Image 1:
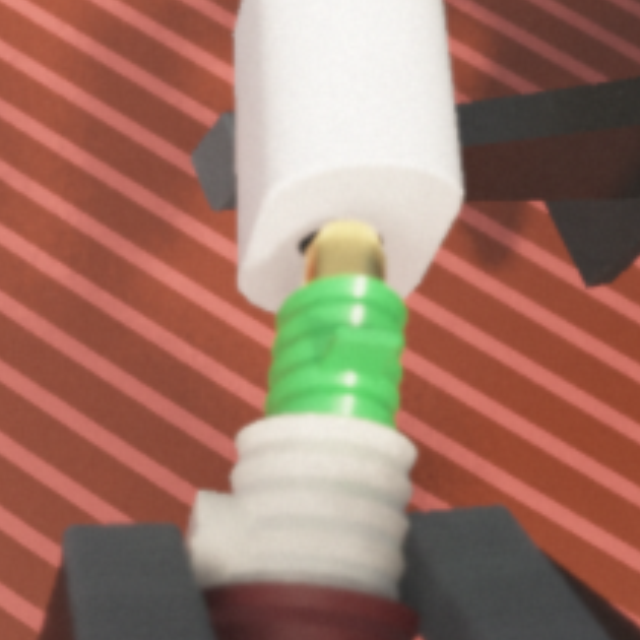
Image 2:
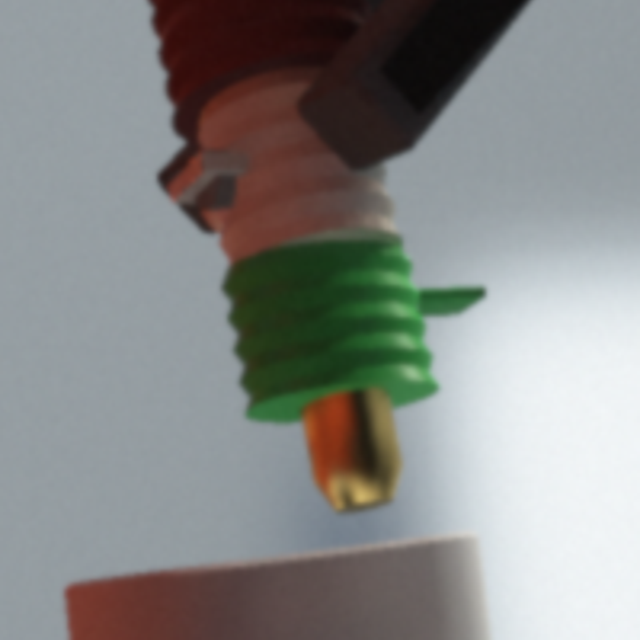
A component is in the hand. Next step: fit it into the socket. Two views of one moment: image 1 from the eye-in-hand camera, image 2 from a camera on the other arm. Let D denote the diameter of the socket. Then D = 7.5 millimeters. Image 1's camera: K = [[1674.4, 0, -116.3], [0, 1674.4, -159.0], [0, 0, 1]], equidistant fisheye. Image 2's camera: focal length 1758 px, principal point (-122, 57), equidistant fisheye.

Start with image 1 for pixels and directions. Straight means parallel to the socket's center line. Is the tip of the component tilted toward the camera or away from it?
away

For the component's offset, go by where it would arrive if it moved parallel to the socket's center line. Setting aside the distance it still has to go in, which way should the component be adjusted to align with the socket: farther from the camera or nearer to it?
Farther

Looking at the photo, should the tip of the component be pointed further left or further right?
It should be pointed further left.

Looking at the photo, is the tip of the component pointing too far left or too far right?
It's pointing too far right.

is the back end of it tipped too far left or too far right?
left

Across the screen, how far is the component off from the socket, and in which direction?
0.8 mm to the right

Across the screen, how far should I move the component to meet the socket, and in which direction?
0.8 mm to the left
